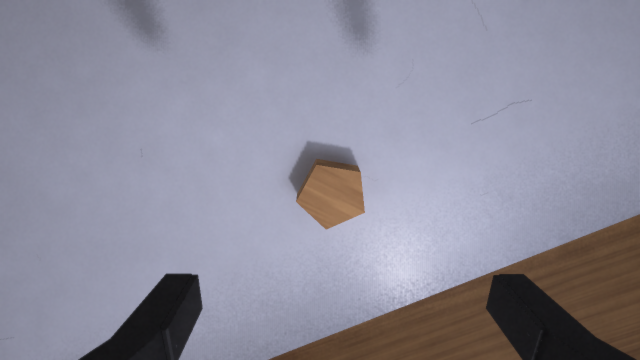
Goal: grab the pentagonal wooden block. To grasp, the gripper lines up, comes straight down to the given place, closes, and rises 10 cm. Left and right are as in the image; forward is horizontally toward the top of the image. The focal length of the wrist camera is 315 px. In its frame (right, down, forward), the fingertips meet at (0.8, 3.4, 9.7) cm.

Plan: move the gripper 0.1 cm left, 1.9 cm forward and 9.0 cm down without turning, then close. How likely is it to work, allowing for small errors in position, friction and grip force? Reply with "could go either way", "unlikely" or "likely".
could go either way
